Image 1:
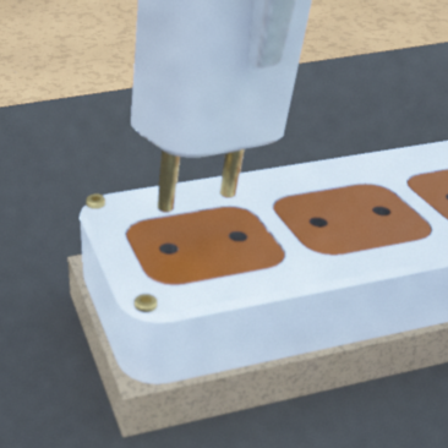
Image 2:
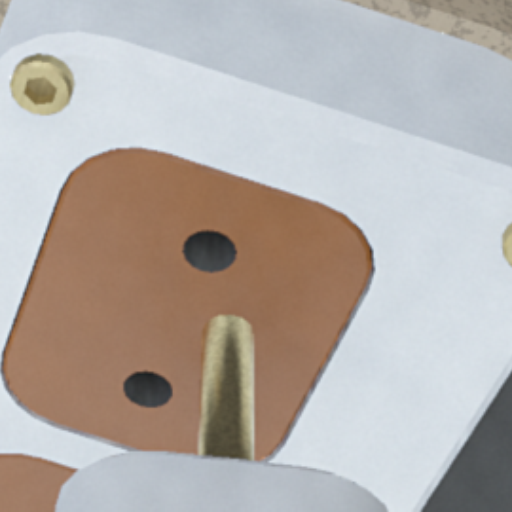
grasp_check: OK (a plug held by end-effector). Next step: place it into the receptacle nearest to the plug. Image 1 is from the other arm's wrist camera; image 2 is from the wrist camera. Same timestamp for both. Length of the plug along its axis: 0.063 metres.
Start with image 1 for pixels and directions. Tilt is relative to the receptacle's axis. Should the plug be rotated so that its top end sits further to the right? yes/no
no
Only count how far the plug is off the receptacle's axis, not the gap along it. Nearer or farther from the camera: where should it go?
nearer
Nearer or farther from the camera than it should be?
farther
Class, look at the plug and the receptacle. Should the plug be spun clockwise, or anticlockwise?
clockwise
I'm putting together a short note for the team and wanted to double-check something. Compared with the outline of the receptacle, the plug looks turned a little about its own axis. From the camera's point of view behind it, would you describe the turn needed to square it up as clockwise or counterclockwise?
Clockwise
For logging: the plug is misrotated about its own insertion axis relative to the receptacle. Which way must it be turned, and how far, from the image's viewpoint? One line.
clockwise 13 degrees
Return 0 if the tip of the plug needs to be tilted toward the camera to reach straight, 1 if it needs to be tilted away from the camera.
1
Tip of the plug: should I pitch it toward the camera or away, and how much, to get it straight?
Away, 5°
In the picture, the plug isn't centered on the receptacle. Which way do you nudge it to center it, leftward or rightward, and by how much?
Rightward, 2.7 mm
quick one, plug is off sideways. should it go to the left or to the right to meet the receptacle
to the right
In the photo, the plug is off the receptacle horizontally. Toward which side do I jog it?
The right side
